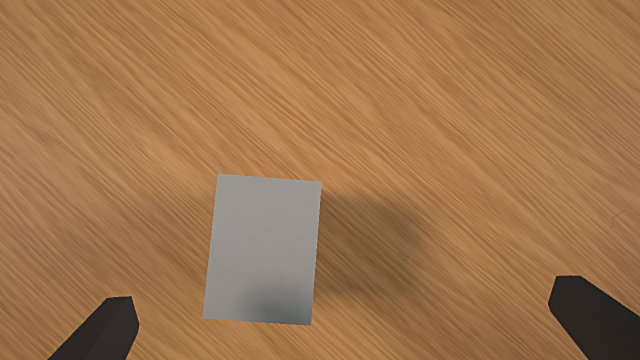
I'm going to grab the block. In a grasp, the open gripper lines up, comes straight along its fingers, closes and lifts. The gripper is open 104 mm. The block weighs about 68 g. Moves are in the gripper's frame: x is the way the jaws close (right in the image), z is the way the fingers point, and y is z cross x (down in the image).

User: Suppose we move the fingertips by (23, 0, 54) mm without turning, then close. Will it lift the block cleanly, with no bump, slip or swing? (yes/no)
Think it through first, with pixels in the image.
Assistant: Open fingertips: (254, 202) and (520, 192)
Their height above the table: 28 mm
Way in: a finger hits the block at (246, 250).
Answer: no
